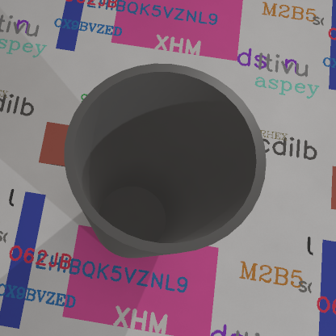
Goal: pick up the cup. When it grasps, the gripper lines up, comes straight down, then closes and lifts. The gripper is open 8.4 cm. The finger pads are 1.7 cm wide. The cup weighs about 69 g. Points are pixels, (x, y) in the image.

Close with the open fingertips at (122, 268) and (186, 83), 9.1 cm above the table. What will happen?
It's held firmly, and lifts cleanly.
